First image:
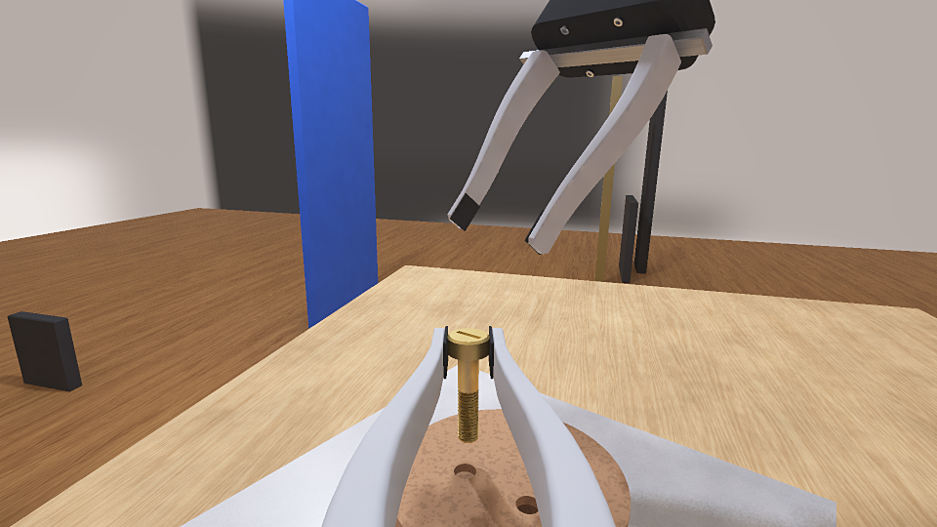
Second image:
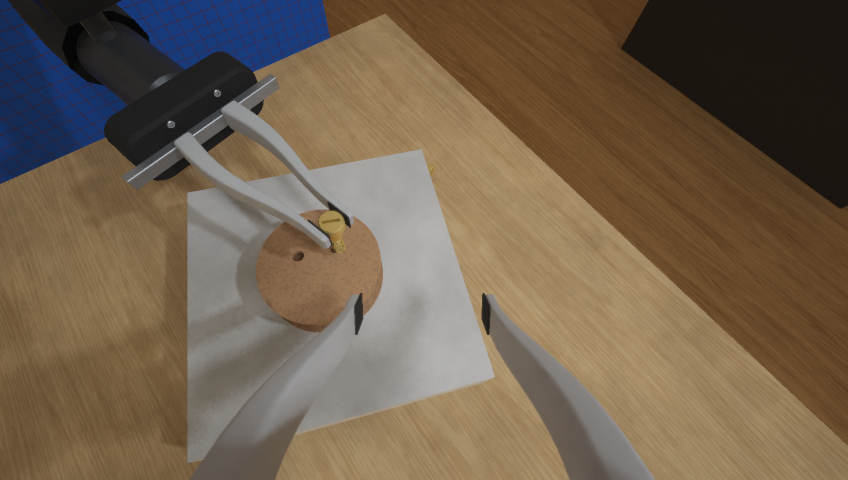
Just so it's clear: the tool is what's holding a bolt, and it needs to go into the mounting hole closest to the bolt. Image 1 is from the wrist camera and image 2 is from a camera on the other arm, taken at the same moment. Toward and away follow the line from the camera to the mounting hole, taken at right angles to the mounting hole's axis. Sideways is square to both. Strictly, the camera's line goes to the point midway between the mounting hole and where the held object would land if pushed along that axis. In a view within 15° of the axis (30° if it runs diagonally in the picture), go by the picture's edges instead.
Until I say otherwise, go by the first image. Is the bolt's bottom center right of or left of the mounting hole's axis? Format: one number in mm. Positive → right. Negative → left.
1
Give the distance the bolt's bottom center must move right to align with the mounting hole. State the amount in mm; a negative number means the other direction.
-1
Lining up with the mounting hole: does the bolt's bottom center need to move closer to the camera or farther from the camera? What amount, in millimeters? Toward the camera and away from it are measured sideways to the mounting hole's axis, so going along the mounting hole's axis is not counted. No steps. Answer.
7 mm closer
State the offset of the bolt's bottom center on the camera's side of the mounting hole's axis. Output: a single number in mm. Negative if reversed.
-7
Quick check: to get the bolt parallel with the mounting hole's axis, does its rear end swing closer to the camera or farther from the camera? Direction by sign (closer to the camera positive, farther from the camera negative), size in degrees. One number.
3
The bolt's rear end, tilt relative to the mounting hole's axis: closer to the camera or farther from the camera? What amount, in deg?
3° farther
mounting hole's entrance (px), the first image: [465, 471]
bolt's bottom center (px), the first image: [468, 437]
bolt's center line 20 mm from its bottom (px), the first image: [468, 388]
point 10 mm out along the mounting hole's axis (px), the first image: [465, 447]
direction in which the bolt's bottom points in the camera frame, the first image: [0.00, 0.98, 0.21]
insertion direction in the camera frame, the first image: [-0.02, 0.97, 0.26]
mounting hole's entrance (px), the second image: [336, 247]
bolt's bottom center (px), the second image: [339, 248]
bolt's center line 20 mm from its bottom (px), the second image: [335, 236]
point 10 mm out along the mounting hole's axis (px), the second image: [333, 241]
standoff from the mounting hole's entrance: 10 mm
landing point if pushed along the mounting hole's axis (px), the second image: [341, 254]
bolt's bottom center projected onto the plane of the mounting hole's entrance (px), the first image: [467, 459]
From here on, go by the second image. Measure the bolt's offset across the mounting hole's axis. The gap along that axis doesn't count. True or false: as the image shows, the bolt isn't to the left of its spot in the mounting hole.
True
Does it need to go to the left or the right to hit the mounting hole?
left
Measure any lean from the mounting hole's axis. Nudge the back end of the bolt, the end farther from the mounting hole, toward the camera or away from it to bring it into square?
Away from it
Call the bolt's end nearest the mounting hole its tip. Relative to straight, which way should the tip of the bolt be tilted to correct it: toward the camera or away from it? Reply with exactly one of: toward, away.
toward
